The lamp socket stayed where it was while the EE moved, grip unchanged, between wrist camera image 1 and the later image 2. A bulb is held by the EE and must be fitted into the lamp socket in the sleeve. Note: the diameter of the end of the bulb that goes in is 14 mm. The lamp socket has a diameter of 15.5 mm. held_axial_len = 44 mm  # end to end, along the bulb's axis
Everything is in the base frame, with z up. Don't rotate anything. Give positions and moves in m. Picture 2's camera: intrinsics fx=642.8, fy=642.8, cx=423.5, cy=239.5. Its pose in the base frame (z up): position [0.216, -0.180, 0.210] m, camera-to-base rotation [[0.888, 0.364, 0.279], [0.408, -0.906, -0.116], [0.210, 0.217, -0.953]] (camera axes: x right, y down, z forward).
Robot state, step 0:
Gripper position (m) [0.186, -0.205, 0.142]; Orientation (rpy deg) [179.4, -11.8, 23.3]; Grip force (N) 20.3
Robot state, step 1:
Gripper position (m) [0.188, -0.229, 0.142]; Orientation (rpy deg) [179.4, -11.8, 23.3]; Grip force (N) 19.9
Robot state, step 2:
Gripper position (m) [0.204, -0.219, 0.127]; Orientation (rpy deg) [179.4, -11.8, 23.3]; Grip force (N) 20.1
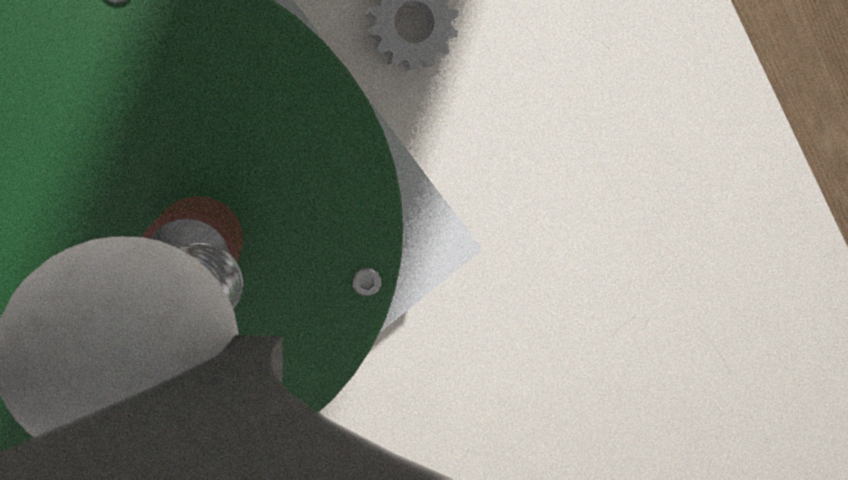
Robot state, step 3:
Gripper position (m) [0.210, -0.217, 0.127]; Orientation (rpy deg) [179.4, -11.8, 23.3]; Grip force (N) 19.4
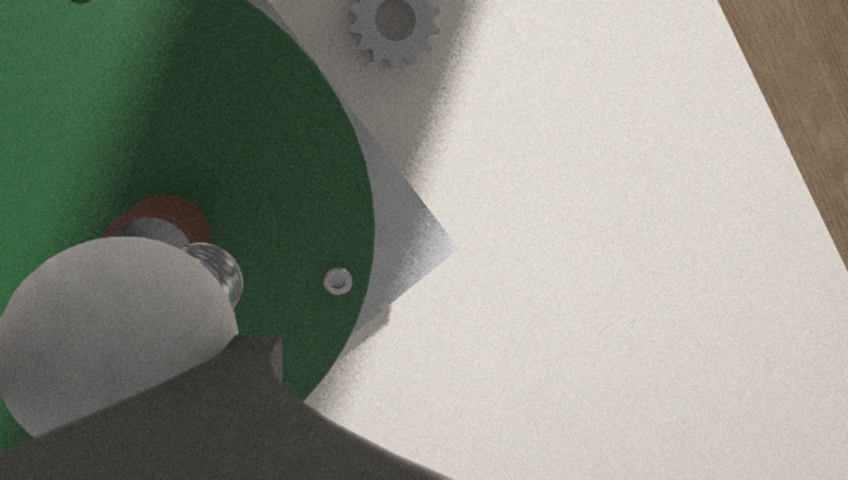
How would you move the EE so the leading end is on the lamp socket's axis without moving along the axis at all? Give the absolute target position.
[0.199, -0.221, 0.127]
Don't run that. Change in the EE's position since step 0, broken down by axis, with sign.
[0.024, -0.012, -0.015]
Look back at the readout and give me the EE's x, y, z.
[0.210, -0.217, 0.127]
